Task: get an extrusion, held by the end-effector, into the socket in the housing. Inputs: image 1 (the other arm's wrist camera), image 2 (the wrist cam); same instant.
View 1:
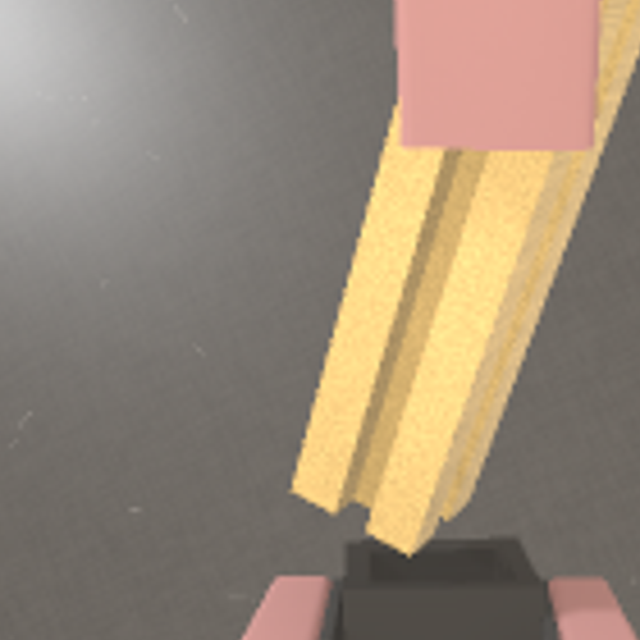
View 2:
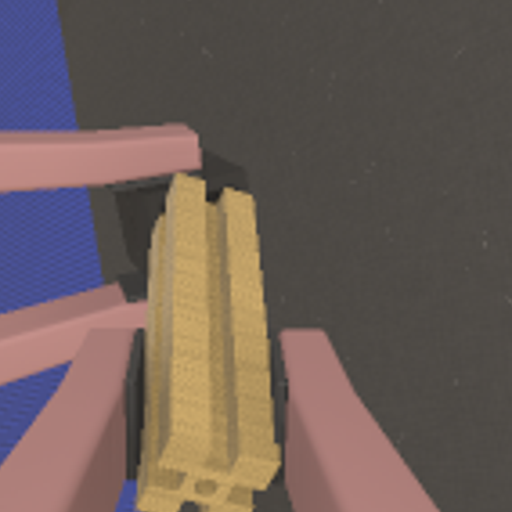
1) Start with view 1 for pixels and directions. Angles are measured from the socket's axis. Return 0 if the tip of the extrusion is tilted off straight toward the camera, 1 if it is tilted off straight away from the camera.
1

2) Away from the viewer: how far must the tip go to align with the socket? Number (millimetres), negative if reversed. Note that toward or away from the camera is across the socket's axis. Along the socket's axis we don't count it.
3.8

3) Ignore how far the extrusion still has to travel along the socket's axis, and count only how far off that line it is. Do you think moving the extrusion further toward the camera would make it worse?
Yes

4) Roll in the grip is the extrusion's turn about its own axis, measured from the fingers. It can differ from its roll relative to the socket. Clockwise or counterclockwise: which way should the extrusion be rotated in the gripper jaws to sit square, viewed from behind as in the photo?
Counterclockwise

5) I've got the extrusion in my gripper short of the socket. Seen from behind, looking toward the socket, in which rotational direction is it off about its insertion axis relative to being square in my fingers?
Clockwise

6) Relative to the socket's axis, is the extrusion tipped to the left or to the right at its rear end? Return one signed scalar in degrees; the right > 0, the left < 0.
17

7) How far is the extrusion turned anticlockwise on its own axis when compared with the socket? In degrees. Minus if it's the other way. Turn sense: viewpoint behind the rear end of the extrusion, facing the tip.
-27

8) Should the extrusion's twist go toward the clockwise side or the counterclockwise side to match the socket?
counterclockwise

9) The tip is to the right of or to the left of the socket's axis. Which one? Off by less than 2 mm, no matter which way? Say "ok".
Left

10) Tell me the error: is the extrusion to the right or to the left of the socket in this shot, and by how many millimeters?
To the left, 8.2 millimeters
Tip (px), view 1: x=382, y=496
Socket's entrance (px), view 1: x=437, y=562
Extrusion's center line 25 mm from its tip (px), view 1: x=431, y=347
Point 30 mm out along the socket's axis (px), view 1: x=436, y=364
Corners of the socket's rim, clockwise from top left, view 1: x=370, y=546, x=496, y=544, x=511, y=579, x=371, y=582
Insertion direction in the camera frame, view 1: [0.01, 0.97, 0.25]
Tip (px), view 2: x=201, y=216
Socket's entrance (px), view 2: x=205, y=233
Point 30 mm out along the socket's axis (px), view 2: x=246, y=263
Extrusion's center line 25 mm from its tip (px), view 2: x=202, y=275
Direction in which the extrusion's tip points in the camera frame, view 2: [0.01, -0.62, 0.79]
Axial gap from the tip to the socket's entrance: 11.2 mm
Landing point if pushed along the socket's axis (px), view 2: x=187, y=207
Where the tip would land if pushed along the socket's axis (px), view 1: x=383, y=569
